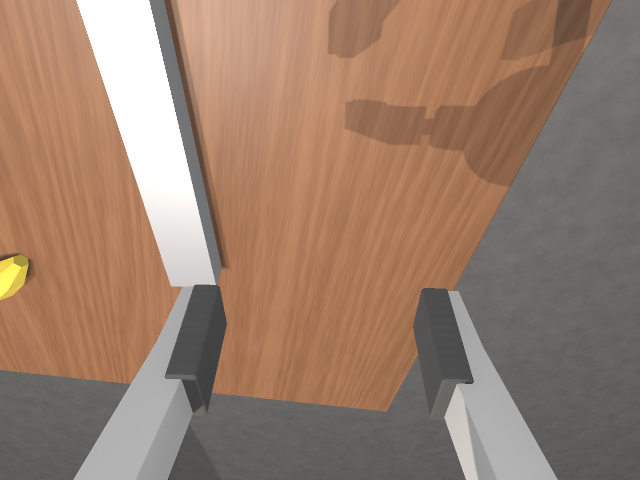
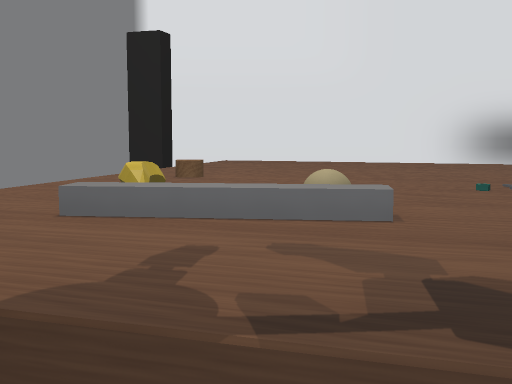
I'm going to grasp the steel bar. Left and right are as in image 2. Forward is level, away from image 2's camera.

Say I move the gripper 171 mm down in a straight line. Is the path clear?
No.
